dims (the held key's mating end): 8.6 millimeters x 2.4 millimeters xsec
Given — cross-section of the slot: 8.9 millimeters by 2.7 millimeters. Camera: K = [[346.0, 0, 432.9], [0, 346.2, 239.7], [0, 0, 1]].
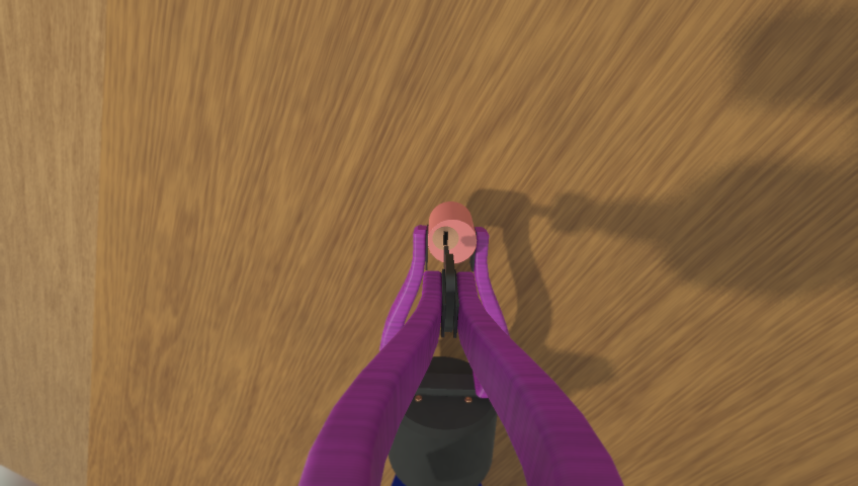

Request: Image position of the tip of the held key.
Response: (446, 248)

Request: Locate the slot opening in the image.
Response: (445, 238)

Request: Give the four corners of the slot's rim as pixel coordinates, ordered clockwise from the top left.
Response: (443, 231), (448, 231), (447, 245), (442, 245)

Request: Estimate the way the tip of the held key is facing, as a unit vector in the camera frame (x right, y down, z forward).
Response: [0.01, -0.43, 0.90]

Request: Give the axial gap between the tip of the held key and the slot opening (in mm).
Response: 12

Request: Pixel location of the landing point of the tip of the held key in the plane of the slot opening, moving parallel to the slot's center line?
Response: (445, 238)

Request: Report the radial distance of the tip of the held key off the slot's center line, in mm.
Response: 0

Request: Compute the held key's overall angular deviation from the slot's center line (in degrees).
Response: 0.0
